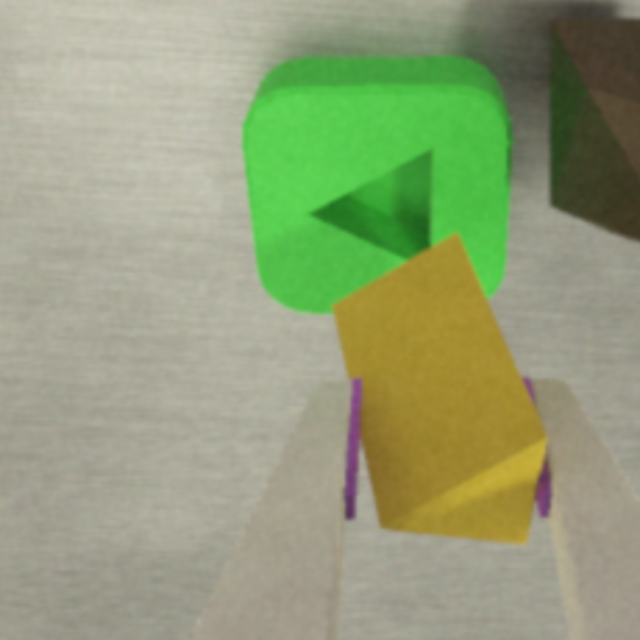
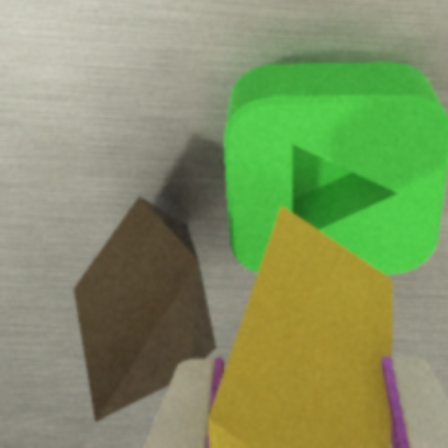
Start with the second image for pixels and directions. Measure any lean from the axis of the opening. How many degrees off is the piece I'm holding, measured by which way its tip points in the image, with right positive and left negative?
11.9°
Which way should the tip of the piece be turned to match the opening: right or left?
Left
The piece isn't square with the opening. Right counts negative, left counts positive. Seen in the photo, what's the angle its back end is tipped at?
11.9°
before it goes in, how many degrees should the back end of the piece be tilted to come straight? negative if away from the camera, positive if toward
-8.7°
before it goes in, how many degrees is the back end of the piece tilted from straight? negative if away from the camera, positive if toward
+8.7°
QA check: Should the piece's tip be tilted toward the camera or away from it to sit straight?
The tip should be tilted 8.7° toward the camera.
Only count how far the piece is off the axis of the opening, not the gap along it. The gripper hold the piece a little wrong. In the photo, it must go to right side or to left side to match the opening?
Right side
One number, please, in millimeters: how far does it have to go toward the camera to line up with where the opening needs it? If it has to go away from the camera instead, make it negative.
-3 mm
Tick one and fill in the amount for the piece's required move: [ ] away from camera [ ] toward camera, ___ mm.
Away from camera, 3 mm
